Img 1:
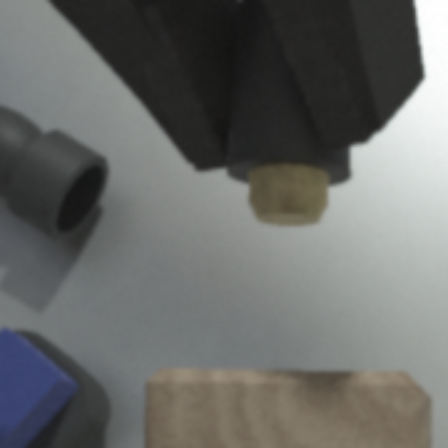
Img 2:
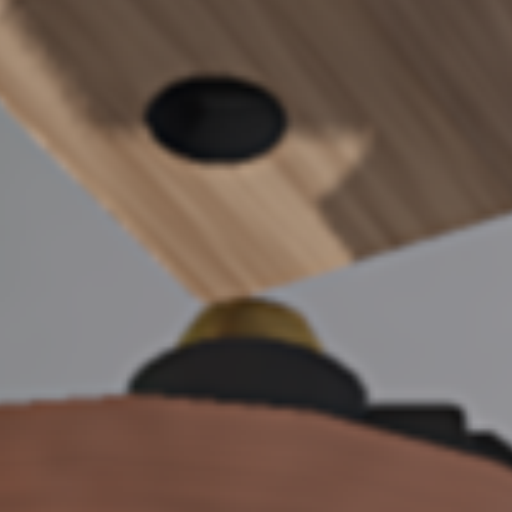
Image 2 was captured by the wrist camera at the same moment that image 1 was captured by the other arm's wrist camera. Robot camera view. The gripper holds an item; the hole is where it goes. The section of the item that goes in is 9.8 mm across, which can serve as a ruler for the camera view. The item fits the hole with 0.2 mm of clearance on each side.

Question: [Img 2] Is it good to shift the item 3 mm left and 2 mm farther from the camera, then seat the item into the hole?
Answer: Yes. It's already straight, so go ahead.
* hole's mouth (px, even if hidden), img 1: (315, 378)
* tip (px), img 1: (288, 220)
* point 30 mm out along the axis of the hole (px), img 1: (320, 132)
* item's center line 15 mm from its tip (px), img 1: (290, 97)
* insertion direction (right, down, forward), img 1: [-0.02, 1.00, -0.03]
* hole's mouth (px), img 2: (216, 121)
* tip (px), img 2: (250, 332)
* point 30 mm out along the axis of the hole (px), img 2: (193, 496)
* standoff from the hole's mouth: 19 mm
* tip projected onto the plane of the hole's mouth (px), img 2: (260, 103)
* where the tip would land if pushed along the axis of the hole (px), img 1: (284, 378)
